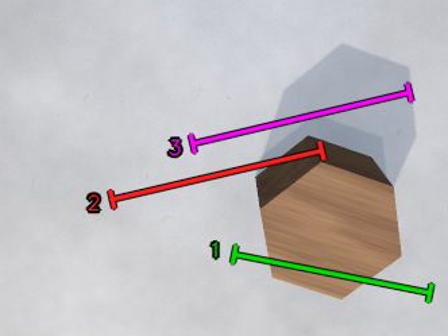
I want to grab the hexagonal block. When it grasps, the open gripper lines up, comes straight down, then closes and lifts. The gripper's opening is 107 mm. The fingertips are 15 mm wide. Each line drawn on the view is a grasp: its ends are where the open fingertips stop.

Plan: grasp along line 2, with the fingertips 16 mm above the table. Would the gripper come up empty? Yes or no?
Yes
